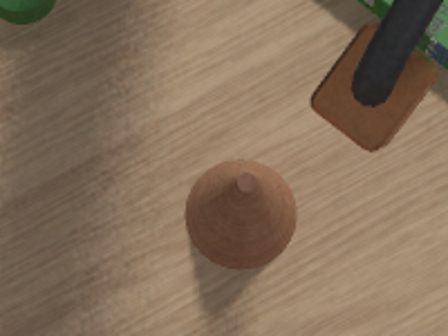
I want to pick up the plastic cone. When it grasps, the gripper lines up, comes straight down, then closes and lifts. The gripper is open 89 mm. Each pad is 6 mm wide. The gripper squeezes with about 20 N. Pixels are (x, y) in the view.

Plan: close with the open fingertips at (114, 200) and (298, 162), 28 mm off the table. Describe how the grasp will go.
A finger catches its edge, and pushes it aside.
